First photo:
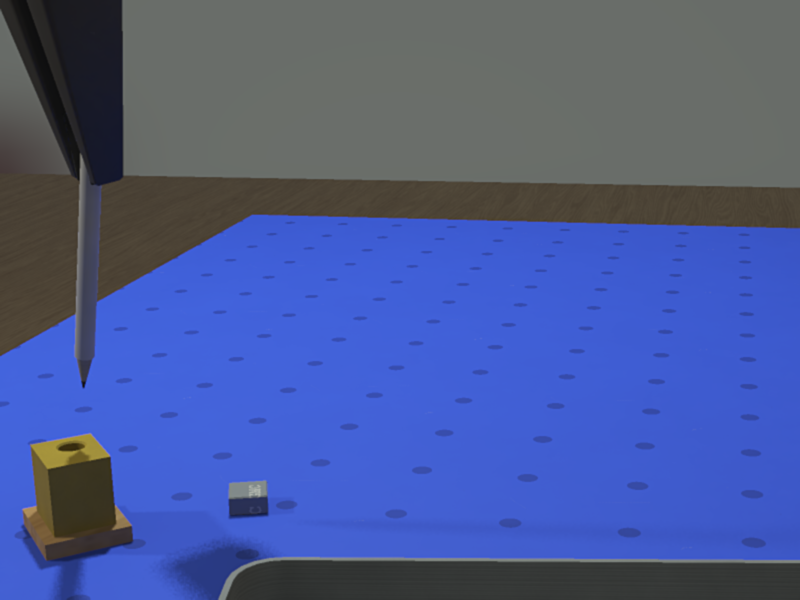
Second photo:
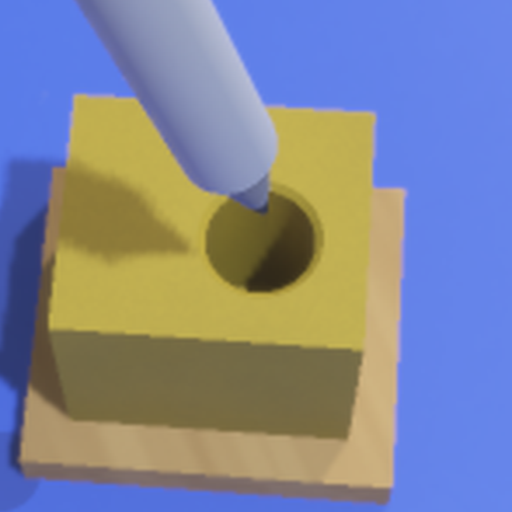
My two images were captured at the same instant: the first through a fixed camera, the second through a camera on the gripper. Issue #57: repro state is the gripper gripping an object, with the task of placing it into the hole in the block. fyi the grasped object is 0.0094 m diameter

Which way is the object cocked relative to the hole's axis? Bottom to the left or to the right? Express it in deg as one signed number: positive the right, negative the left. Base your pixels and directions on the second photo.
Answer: 11.9

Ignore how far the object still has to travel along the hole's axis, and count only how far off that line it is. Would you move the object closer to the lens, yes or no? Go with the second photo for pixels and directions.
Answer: No

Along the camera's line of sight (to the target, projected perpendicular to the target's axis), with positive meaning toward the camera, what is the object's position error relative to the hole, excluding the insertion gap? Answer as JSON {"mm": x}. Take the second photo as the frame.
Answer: {"mm": 8.4}

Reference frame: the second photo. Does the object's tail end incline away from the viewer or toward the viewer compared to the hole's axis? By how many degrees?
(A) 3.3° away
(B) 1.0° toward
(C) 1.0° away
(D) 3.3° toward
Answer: D

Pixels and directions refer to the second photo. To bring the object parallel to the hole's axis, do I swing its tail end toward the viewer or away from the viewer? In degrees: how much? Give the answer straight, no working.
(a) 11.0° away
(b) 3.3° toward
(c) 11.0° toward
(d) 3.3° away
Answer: d
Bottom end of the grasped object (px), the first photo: (83, 388)
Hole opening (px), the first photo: (71, 446)
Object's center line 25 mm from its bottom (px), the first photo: (85, 341)
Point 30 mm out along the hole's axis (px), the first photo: (65, 386)
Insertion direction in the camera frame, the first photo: [0.02, 0.97, 0.26]
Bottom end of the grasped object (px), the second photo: (263, 210)
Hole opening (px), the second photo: (260, 238)
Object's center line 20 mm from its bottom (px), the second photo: (221, 136)
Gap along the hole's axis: 27.8 mm
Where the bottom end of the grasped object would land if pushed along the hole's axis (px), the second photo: (259, 307)
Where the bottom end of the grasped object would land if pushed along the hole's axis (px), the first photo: (88, 442)

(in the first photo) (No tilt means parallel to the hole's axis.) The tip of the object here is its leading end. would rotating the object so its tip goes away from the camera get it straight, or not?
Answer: no
